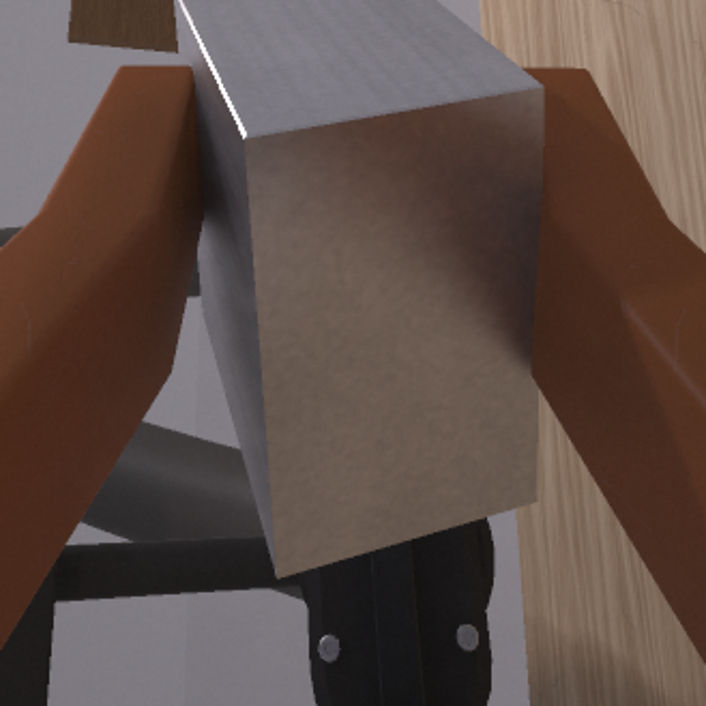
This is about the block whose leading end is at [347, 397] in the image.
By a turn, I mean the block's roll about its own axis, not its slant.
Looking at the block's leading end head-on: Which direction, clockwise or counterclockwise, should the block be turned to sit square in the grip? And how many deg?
Counterclockwise, 18°
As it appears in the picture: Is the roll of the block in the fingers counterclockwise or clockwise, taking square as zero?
Counterclockwise
